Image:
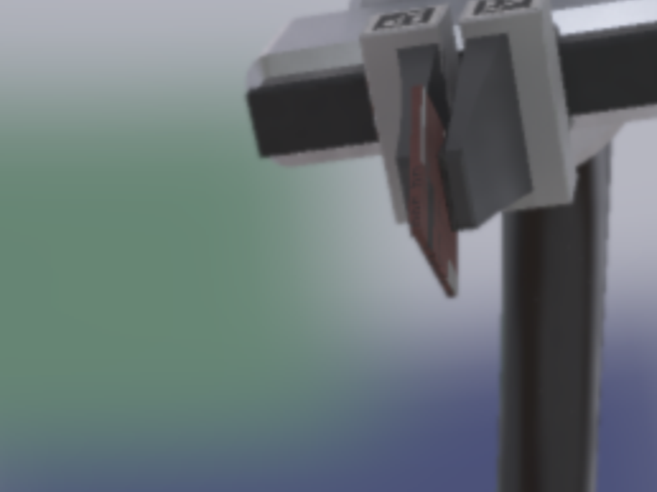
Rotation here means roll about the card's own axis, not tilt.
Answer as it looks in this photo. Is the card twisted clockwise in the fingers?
No
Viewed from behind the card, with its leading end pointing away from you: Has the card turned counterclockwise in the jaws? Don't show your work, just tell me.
No
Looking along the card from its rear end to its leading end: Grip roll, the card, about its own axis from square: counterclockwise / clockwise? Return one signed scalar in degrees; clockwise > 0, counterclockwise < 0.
4
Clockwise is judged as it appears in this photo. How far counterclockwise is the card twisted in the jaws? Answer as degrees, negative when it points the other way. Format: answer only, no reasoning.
4
